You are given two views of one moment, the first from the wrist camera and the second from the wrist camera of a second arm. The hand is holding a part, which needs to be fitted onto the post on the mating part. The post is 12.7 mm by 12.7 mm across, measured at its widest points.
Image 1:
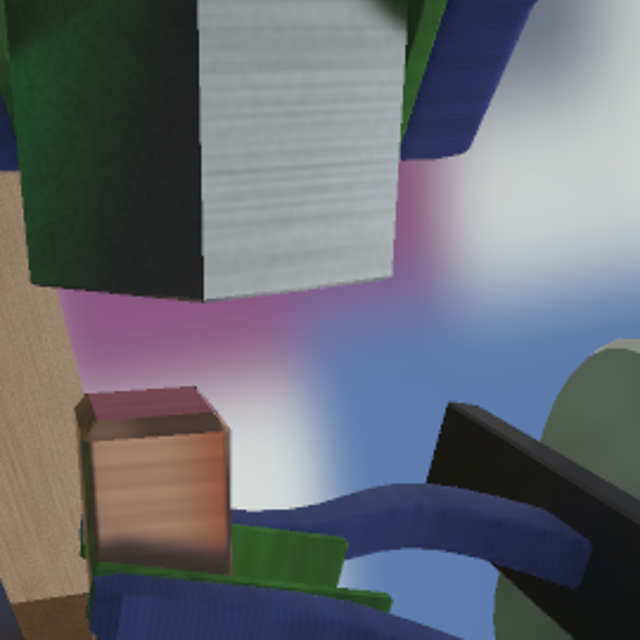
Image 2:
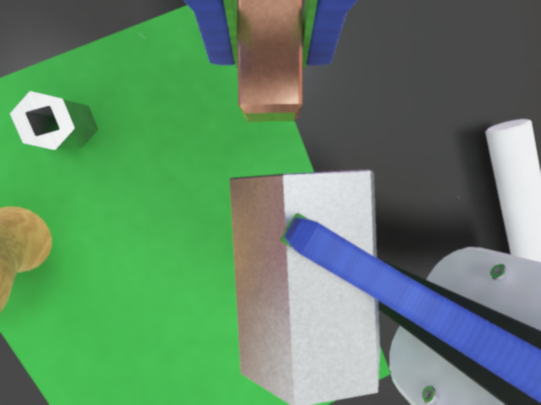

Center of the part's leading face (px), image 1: (212, 265)
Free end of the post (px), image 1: (147, 402)
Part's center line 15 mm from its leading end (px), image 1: (209, 50)
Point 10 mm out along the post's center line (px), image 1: (142, 286)
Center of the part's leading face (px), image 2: (304, 174)
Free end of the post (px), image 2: (271, 117)
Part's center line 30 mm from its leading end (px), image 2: (311, 320)
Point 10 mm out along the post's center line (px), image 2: (271, 164)
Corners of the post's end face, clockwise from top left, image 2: (243, 112), (297, 112), (295, 121), (248, 122)
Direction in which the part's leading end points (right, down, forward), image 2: [-0.05, -1.00, -0.06]
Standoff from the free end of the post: 0.012 m
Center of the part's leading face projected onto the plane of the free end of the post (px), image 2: (304, 112)
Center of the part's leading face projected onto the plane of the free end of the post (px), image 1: (216, 417)
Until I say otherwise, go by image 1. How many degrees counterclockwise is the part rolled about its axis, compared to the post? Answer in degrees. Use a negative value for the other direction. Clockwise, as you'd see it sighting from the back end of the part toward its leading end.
16.8
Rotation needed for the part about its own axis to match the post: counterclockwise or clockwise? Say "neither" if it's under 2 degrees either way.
Clockwise
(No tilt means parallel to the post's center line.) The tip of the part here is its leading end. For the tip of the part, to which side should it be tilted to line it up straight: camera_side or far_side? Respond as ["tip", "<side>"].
["tip", "camera_side"]
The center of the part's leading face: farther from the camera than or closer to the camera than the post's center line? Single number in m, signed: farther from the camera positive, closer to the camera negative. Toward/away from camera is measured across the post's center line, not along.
-0.006
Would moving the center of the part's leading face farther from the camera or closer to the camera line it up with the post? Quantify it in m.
Farther, 0.006 m
